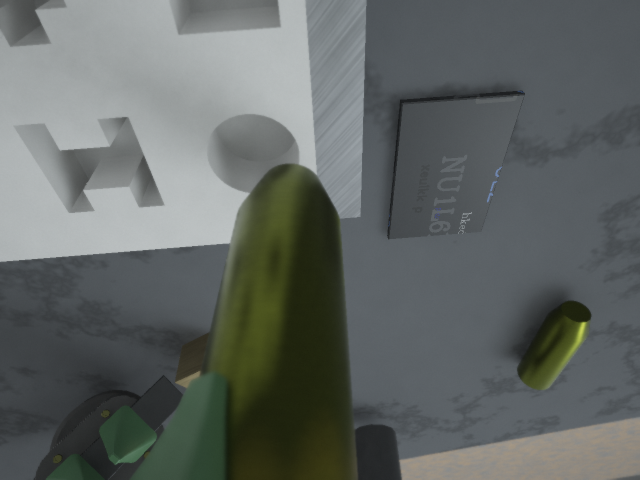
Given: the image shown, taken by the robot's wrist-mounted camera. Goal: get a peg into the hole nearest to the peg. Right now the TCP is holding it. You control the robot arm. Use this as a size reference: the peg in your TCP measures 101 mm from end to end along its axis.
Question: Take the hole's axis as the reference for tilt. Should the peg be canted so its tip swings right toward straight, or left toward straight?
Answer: Left

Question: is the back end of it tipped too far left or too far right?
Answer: left

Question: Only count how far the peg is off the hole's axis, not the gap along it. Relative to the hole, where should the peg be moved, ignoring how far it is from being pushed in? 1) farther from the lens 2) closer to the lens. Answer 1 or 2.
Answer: 2

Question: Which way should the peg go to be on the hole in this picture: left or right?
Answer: left

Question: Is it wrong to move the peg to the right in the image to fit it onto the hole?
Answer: Yes

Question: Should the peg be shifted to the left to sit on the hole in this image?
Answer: Yes
